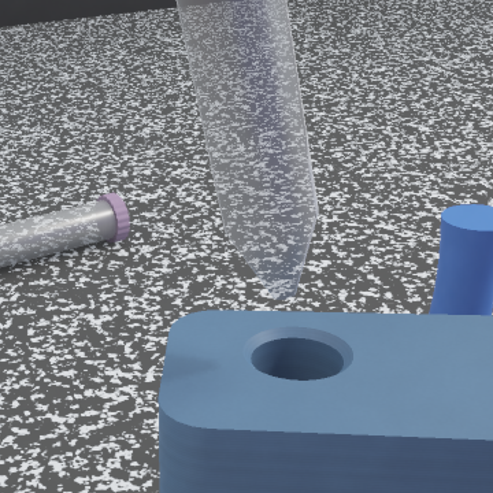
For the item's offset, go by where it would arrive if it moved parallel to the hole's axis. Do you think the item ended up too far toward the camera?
Yes

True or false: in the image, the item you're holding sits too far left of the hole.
True

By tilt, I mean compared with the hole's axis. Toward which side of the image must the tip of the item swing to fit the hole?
Left
